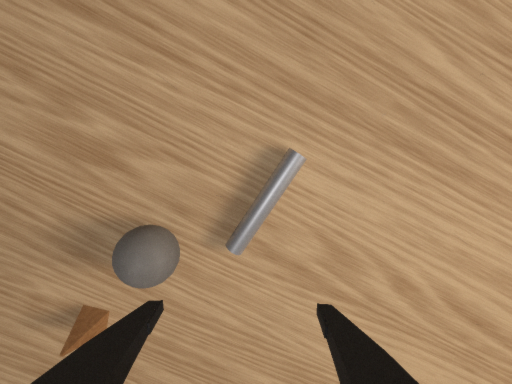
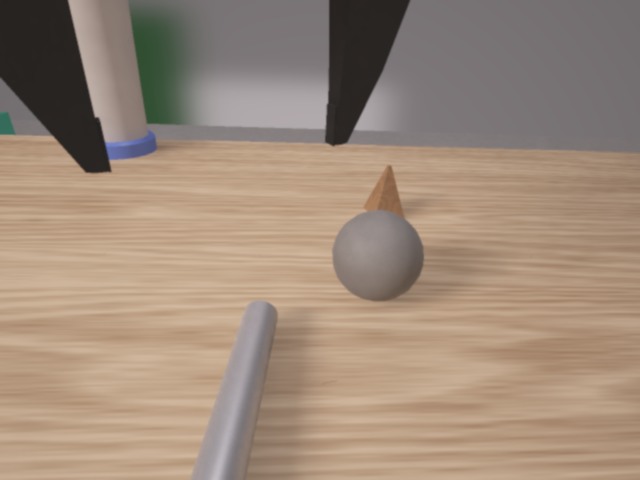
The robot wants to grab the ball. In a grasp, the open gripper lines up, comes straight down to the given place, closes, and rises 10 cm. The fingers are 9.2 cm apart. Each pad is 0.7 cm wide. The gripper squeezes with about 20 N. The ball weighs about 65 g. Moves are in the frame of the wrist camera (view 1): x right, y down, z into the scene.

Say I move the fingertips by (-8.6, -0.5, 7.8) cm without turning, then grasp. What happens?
It's held firmly, and lifts cleanly.
